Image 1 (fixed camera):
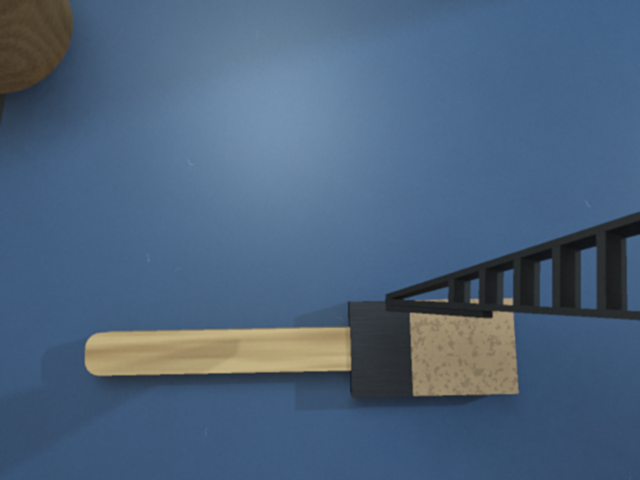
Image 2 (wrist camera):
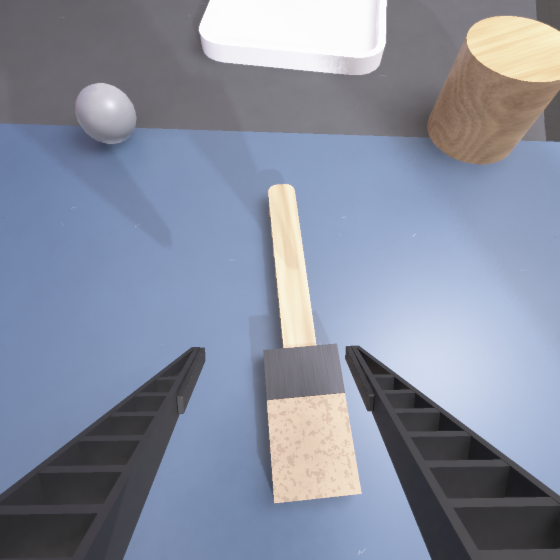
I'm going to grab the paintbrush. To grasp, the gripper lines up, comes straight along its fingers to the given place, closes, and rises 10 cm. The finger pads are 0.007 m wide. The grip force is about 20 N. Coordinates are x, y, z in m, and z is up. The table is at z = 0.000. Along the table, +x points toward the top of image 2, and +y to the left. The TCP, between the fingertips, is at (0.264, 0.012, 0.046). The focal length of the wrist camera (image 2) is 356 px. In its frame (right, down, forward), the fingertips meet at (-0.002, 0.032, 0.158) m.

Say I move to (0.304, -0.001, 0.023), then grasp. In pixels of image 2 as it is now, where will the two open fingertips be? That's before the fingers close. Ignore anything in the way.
(243, 292) and (355, 291)

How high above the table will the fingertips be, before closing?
0.023 m

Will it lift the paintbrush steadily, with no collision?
No

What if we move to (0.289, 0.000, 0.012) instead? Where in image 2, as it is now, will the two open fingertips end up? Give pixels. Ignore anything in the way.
(241, 323) and (351, 323)
